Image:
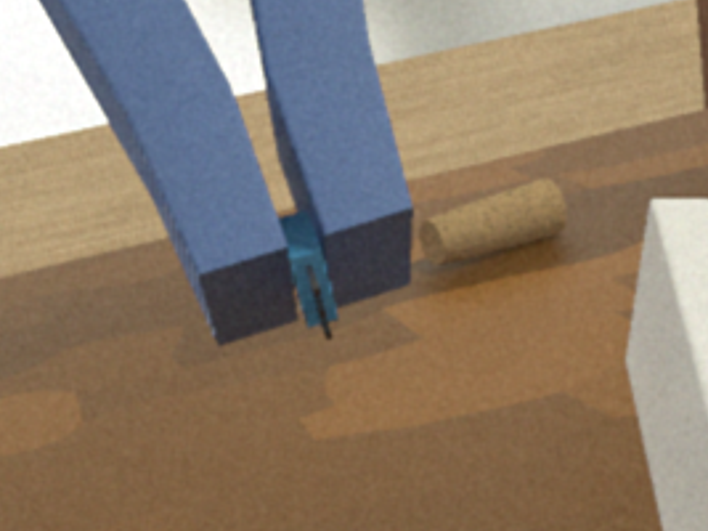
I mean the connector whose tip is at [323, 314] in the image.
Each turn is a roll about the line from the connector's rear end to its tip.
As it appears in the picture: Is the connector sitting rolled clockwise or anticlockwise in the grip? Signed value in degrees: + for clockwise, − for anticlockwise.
1
